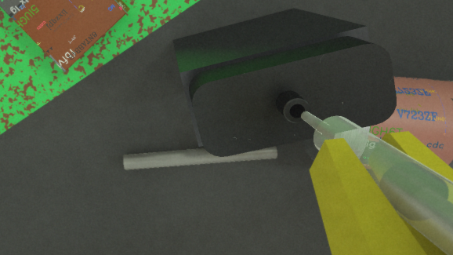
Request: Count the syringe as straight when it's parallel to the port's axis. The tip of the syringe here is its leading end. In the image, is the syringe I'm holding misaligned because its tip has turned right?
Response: No
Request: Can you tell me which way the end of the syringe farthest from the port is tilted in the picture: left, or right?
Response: Right
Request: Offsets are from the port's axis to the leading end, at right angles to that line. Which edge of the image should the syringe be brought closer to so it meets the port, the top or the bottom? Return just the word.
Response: top
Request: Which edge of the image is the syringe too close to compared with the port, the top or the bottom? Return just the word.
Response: bottom
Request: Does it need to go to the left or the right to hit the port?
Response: left
